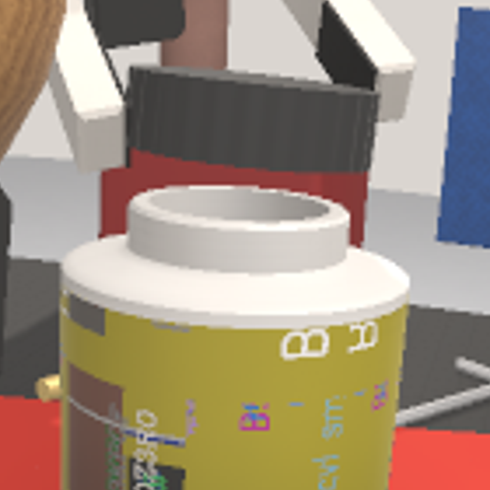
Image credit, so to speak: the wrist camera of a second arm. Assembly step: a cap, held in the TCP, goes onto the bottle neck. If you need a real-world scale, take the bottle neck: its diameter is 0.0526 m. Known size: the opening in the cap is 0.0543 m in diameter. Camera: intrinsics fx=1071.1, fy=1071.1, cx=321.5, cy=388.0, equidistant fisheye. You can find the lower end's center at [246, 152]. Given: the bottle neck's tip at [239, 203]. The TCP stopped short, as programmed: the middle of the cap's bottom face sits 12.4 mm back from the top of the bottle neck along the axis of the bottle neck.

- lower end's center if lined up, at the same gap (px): [242, 152]
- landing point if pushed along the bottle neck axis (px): [243, 204]
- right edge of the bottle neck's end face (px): [345, 210]
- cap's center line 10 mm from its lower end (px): [251, 110]

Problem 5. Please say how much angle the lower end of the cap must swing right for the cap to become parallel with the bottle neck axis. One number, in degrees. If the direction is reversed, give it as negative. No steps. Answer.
3

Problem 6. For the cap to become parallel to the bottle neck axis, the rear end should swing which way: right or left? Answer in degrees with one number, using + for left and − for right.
3
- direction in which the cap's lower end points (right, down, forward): [-0.12, 0.94, 0.32]
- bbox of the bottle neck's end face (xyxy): [133, 186, 345, 224]

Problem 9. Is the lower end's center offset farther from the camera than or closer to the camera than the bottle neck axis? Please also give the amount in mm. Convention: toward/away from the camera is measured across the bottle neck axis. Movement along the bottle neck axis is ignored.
Can't tell exactly from this view: somewhere between 9 mm closer and 12 mm farther. I'd look again from closer, or from another side.

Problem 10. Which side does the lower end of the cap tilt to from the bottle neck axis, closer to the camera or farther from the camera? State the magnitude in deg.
1 degree closer
